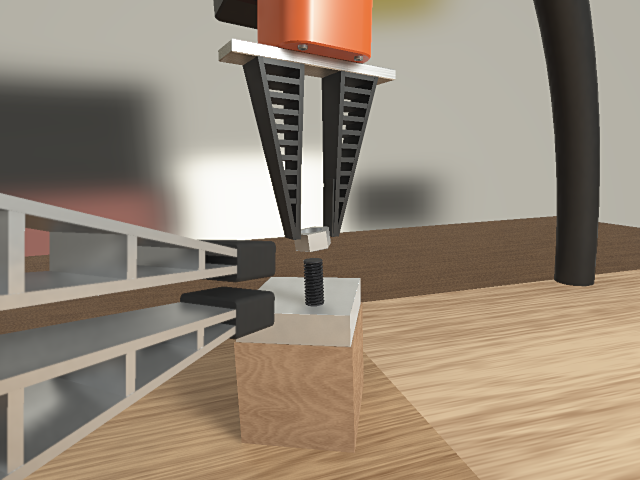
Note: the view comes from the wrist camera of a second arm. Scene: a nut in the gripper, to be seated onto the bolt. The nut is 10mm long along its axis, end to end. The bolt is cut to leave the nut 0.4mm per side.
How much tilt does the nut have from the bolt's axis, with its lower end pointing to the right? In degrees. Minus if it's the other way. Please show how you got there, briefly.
Lower end at x=313, y=247
10 mm back along its center line: x=311, y=230
If it were straight, that would be at x=312, y=230
The difference has a component of 1.6 px to the left
At about 1.7 px/mm, that's 1.6 / 1.7 = 0.9 mm
Its rear end leans asin(0.9 / 10) = 5° that way, so its lower end points to the right
So: +5
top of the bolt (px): x=312, y=259
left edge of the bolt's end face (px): x=303, y=260
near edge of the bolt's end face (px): x=313, y=262
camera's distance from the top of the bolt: 24.2 cm
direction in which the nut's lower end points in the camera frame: [0.13, 0.96, 0.23]
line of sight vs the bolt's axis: 77°
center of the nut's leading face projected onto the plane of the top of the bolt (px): x=314, y=259
